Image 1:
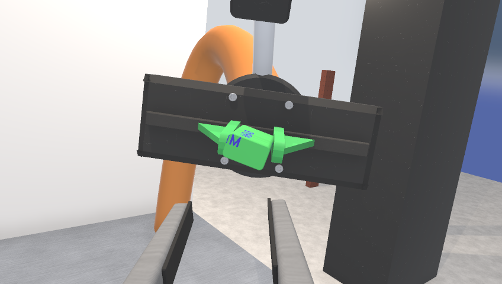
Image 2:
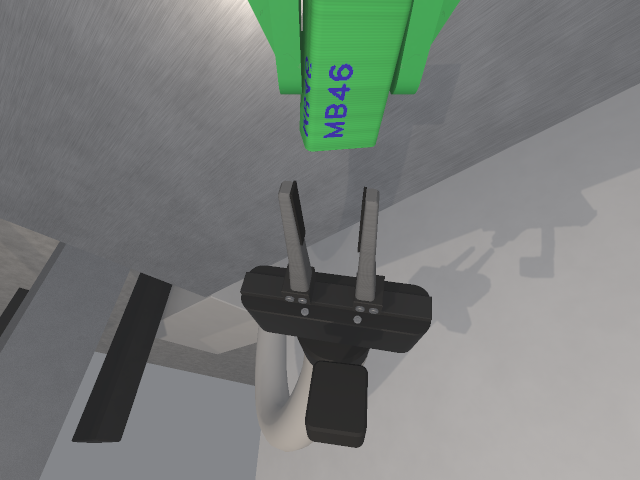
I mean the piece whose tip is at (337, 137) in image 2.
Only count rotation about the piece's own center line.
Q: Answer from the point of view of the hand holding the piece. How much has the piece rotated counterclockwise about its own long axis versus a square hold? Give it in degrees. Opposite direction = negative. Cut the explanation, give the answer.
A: 12
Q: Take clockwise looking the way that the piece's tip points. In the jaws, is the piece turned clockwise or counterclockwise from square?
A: counterclockwise
